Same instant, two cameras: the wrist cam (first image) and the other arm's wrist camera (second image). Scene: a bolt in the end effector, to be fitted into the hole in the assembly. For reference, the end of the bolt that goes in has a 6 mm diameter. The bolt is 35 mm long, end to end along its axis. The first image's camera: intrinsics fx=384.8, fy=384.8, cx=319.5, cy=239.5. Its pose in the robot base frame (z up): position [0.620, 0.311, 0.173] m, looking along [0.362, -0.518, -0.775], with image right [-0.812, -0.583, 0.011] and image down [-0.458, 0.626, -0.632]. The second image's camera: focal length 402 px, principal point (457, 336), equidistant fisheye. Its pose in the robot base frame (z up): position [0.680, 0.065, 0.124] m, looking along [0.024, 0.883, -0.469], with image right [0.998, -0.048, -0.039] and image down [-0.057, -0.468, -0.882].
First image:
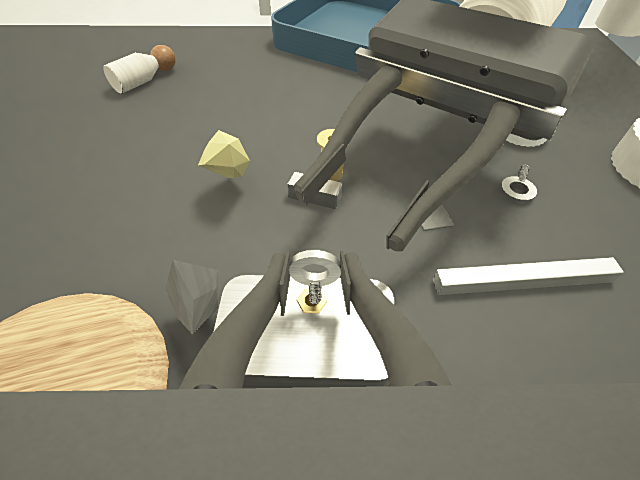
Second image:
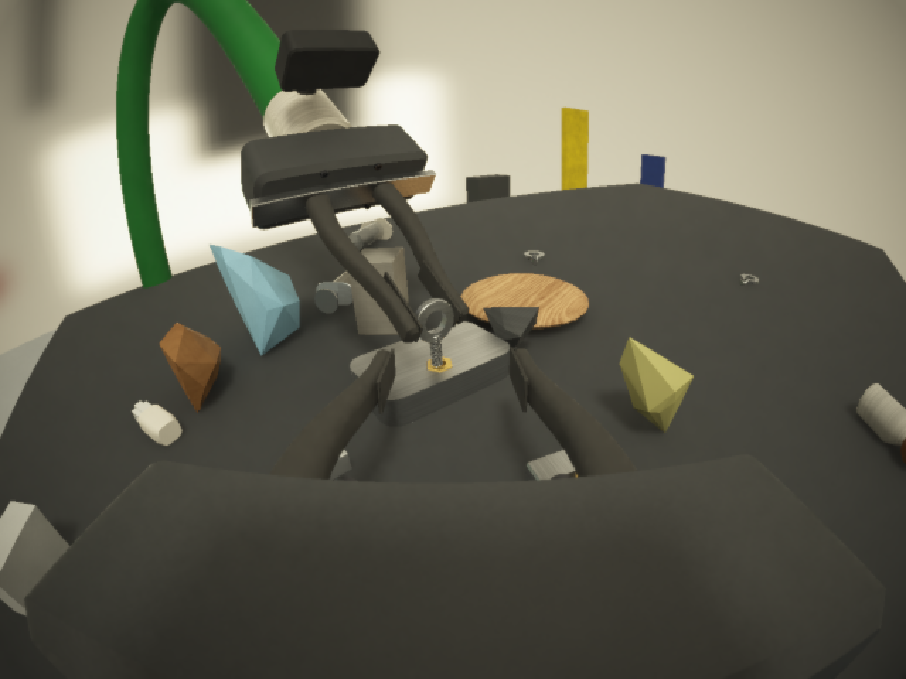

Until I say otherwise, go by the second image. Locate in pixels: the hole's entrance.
(439, 363)
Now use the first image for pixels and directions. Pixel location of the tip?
(315, 298)
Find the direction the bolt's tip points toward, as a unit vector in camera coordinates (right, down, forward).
[0.00, 0.63, 0.78]
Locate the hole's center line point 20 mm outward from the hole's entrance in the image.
(311, 275)
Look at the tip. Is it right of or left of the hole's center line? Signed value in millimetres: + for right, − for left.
1.6
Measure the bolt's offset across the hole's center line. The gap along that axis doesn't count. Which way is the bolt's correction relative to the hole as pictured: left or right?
Left
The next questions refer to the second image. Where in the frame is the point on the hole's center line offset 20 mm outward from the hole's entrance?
(436, 327)
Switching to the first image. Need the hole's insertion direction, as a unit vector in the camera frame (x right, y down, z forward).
[-0.01, 0.63, 0.78]
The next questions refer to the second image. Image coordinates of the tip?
(437, 364)
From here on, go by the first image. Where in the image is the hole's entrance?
(311, 299)
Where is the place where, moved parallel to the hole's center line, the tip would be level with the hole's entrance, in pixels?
(315, 299)
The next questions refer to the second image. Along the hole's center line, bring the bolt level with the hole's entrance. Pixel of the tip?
(437, 364)
